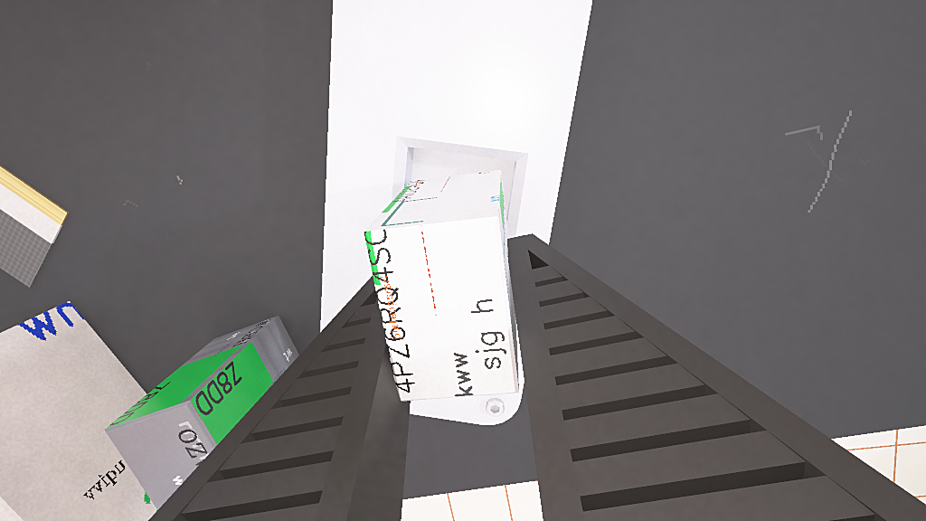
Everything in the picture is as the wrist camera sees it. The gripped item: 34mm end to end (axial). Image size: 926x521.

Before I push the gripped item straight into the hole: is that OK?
No. Roll the gripped item 15° clockwise, as seen from its rear end. Shift the gripped item 0.0031 m to the left. Then guide it straight in.

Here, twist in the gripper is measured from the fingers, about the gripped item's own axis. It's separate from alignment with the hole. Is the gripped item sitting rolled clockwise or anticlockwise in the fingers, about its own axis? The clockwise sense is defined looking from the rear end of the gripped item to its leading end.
clockwise
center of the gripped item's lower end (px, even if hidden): (464, 238)
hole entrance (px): (452, 228)
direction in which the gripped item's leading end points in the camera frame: [0.08, -0.33, 0.94]
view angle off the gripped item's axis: 17°
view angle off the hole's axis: 15°

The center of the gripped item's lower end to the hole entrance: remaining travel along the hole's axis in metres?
Can't tell exactly when looking along the axis: roughly 0.0010 to 0.0130 m. A look from the side would help.
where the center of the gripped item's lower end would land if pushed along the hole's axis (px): (467, 228)
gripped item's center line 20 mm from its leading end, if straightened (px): (455, 272)
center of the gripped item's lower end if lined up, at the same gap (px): (448, 238)
